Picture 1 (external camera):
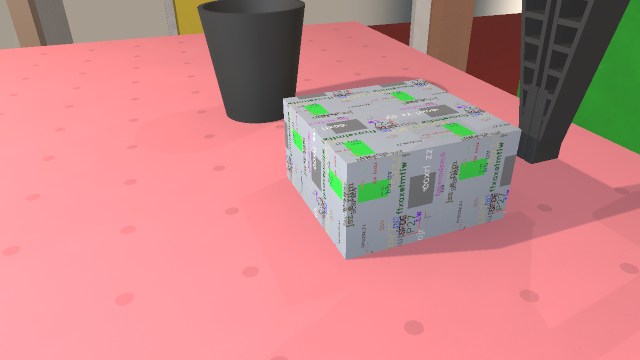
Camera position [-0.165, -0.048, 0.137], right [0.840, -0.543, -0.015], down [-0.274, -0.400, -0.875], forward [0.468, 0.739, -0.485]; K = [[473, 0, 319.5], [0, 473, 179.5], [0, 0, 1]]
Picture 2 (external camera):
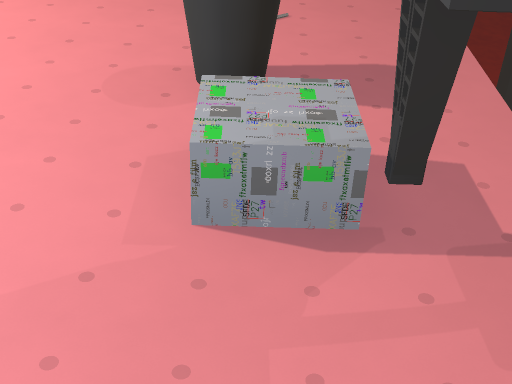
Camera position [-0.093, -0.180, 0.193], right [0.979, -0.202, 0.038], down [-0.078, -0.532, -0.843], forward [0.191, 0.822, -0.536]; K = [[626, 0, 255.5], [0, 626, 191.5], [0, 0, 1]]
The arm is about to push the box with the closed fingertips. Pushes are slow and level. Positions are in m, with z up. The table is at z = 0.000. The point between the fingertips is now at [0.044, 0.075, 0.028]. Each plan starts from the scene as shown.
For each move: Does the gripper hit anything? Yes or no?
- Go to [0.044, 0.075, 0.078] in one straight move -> No
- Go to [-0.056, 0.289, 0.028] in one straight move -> Yes
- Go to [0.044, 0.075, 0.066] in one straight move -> No
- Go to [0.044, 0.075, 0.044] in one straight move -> No
